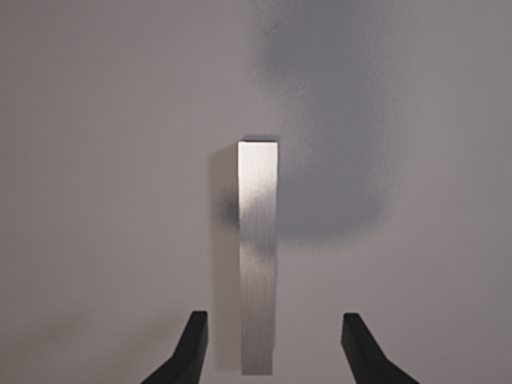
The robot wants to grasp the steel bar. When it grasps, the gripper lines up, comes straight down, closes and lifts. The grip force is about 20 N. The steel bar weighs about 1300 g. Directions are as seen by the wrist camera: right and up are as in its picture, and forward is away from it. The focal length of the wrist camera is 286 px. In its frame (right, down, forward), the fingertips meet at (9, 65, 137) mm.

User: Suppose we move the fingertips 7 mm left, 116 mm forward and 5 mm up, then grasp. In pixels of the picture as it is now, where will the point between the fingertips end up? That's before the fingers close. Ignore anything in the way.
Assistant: (258, 260)

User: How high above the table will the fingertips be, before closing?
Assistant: 7 mm

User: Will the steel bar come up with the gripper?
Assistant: Yes

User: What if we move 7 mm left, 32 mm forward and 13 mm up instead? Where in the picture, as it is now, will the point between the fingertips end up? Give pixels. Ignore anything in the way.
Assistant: (259, 279)

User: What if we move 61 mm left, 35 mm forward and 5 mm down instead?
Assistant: (170, 309)

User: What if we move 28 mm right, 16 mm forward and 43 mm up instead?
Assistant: (324, 232)
